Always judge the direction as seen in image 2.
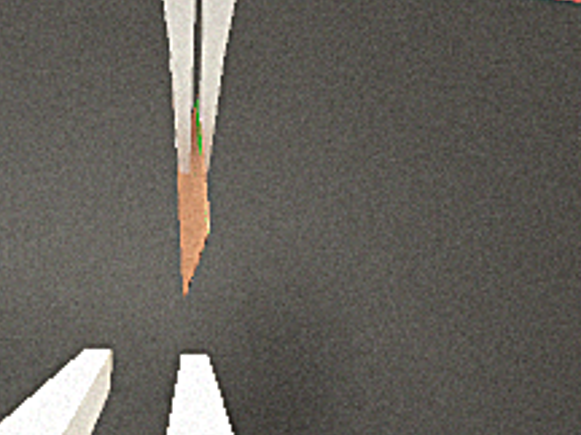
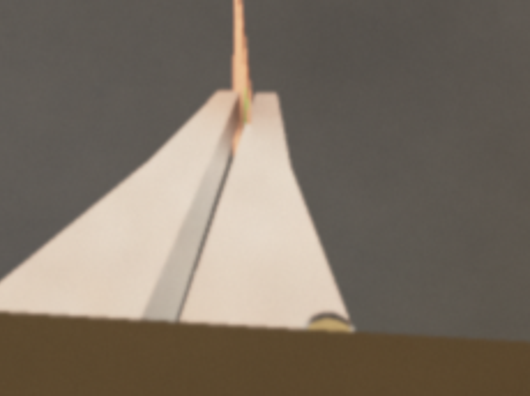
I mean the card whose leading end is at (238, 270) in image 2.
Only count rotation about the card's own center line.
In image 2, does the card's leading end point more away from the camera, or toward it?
Away

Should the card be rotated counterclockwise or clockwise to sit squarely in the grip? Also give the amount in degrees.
9 degrees clockwise

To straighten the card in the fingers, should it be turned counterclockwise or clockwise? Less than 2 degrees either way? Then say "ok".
Clockwise
